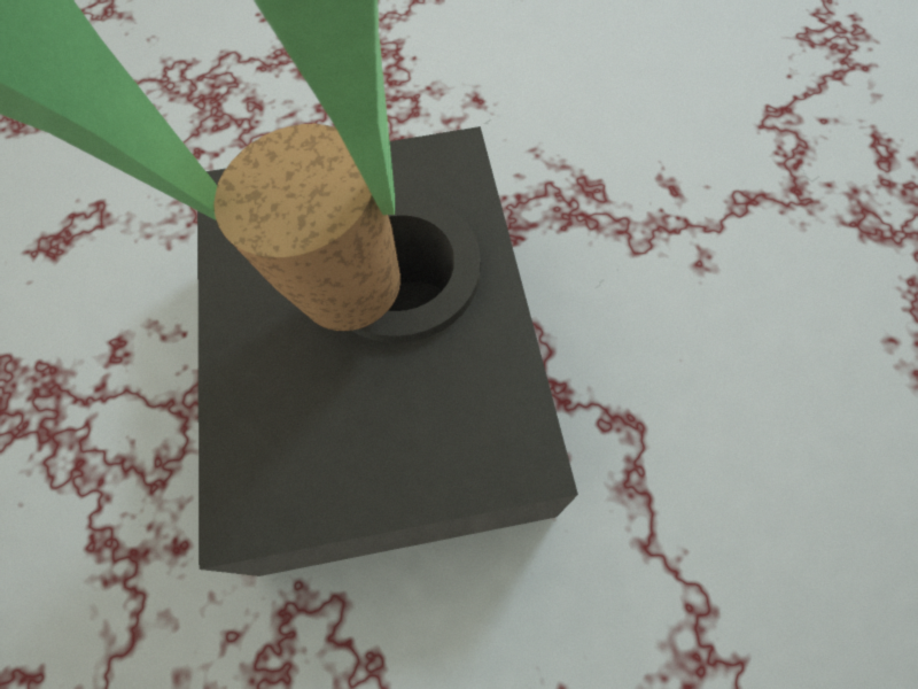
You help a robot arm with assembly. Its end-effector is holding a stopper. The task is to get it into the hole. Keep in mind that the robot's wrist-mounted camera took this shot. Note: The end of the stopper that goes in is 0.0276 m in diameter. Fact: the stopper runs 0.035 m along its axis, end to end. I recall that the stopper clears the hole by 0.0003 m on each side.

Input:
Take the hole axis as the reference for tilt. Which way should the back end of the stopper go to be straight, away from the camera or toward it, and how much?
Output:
Toward the camera, 1.9 degrees.

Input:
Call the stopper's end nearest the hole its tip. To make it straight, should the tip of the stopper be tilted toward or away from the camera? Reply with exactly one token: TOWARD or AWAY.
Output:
AWAY

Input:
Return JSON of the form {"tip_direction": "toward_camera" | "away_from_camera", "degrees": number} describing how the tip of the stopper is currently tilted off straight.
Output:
{"tip_direction": "toward_camera", "degrees": 1.9}

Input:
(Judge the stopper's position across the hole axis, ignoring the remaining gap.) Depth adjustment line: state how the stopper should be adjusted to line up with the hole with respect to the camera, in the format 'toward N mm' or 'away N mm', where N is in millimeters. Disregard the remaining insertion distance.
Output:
away 8 mm

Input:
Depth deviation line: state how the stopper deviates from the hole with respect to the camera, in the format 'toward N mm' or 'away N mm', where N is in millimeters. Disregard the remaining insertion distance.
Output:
toward 8 mm

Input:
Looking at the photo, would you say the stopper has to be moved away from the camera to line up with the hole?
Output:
Yes

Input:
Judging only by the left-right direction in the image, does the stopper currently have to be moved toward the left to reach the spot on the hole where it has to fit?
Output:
No

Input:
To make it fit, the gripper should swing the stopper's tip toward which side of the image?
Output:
Left
